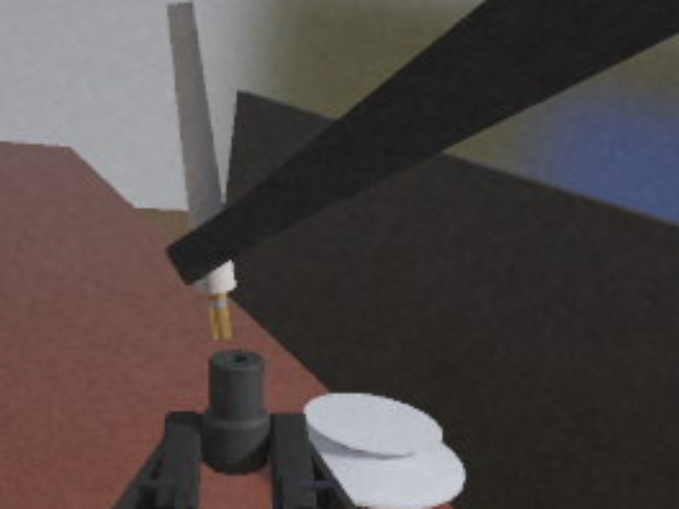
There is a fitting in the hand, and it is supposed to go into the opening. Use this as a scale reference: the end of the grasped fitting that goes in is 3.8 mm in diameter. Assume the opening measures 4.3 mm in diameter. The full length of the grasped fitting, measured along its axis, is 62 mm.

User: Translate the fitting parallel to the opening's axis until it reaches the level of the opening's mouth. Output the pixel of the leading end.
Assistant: (222, 356)

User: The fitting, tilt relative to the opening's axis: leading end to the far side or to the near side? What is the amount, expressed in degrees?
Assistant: Far side, 3°

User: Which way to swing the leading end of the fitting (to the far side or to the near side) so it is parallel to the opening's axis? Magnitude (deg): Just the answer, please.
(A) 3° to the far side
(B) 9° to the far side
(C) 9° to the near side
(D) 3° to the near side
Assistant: D

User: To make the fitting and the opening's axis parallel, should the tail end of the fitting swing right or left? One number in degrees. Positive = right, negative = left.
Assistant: 7

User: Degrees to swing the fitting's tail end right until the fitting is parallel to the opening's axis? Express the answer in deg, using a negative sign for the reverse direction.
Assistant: 7

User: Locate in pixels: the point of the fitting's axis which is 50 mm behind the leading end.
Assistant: (188, 76)

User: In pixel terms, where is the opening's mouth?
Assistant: (236, 358)

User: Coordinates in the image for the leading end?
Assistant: (222, 337)

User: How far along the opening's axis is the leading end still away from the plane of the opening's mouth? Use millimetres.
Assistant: 4 mm

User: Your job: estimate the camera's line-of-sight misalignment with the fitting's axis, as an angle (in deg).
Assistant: 69°
